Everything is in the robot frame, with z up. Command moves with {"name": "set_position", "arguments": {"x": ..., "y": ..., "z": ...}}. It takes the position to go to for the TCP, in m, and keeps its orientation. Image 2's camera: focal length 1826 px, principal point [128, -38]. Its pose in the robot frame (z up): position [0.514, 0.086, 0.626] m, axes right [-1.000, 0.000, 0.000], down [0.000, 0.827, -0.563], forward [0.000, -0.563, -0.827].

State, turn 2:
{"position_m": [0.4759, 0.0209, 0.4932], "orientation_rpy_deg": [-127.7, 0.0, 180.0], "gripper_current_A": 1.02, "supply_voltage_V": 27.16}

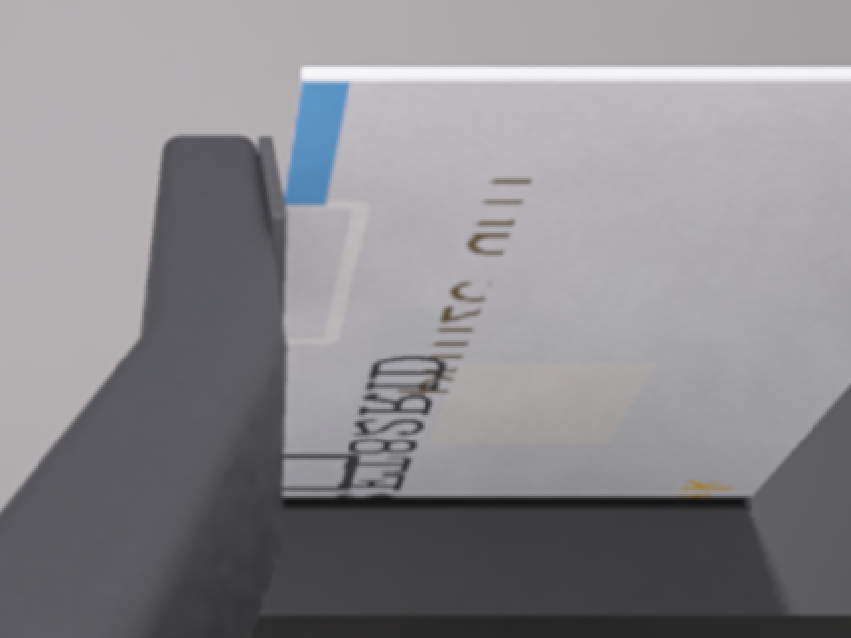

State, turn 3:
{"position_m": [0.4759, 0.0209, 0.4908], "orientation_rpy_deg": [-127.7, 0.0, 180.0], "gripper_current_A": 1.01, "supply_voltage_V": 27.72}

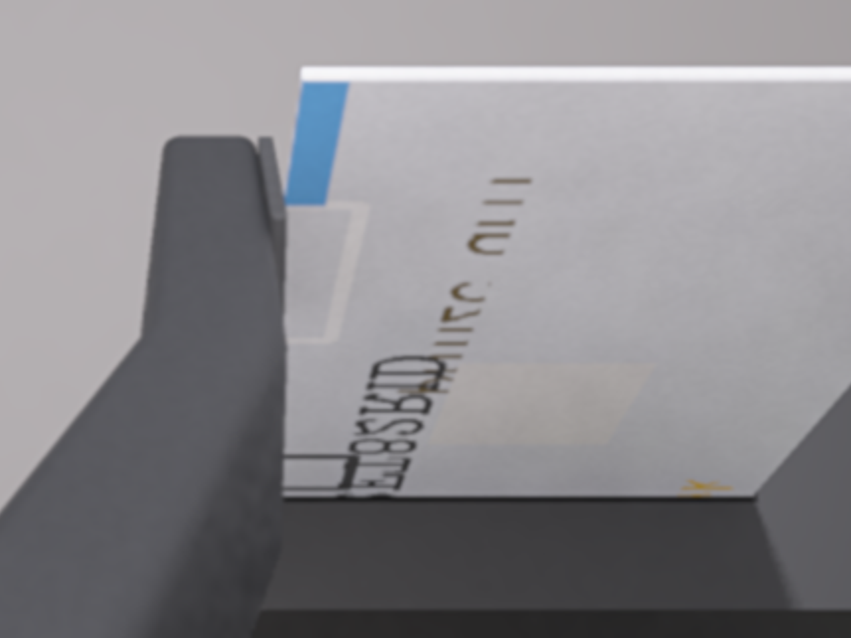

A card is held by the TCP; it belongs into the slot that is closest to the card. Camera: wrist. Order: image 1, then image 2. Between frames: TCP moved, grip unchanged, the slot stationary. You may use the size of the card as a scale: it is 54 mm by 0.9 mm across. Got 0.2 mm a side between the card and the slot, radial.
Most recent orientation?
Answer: [-127.7, 0.0, 180.0]
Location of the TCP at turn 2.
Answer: [0.4759, 0.0209, 0.4932]
